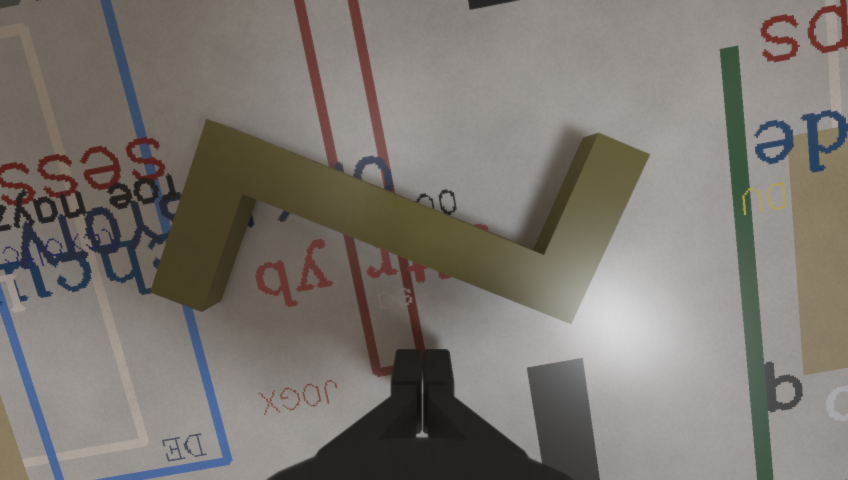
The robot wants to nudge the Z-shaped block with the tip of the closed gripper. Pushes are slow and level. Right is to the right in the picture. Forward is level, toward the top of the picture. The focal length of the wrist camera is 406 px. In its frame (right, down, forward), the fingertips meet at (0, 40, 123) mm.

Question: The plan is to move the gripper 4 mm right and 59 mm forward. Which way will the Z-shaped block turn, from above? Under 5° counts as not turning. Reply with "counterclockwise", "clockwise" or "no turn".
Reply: counterclockwise

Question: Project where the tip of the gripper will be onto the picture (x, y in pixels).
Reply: (436, 176)

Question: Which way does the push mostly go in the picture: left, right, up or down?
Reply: up
